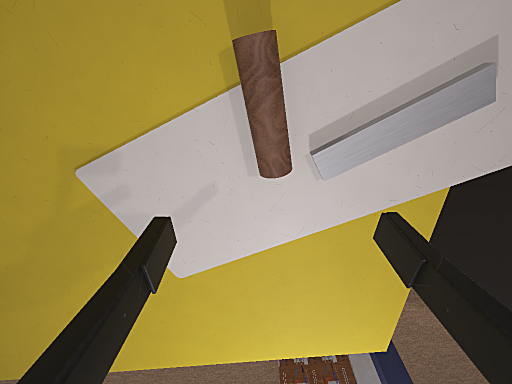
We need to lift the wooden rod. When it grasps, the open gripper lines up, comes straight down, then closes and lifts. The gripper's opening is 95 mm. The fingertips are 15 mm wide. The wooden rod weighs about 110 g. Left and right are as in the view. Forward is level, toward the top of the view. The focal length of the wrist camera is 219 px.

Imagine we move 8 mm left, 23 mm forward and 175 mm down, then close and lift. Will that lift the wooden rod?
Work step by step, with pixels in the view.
Open fingertips: (211, 108) and (297, 106)
Their height above the table: 16 mm
Way in: clear.
The fingers overlap it by 25 mm from their tips.
Width at the pads: 44 mm
Once gripped, the pads press on it about 10° from head-on.
Weight: about 110 g
Center of mass: (266, 113), 5 mm horizontally from the middle of where it's gripped
The pads can hold that.
Answer: Yes.
